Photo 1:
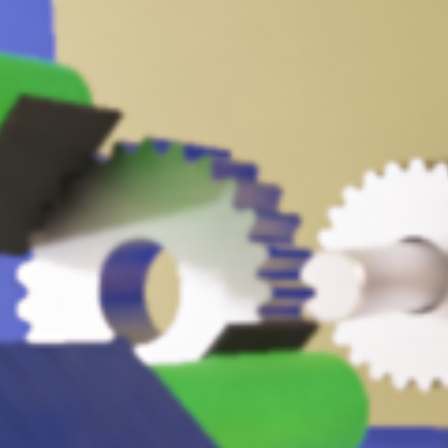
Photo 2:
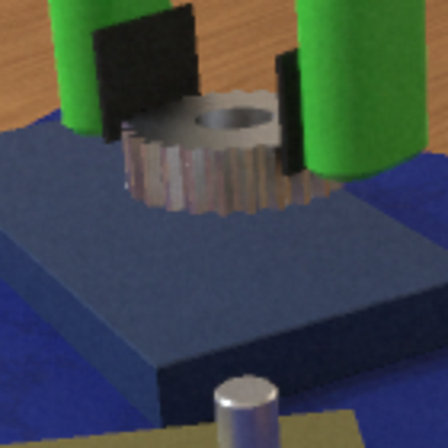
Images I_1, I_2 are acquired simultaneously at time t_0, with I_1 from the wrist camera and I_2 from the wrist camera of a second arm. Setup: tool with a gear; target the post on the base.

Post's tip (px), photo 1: (329, 286)
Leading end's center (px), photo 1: (188, 292)
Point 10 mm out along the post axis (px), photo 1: (290, 291)
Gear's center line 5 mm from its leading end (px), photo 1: (161, 292)
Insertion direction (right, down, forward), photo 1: [0.53, -0.05, 0.85]
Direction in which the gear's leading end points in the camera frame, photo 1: [0.53, 0.02, 0.85]
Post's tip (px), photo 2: (245, 389)
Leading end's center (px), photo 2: (239, 179)
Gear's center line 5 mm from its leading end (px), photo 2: (237, 146)
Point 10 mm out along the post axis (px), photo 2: (241, 331)
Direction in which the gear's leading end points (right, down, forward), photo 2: [0.04, 0.90, 0.43]
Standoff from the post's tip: 34.1 mm
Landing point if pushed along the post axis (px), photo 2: (254, 384)
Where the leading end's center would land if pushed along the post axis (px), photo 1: (339, 274)

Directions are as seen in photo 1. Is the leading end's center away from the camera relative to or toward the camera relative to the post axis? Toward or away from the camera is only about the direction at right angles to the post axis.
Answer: Toward

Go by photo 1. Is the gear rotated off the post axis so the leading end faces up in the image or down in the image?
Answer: Down

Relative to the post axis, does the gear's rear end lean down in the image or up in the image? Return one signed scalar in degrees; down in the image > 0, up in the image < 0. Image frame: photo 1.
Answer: -4
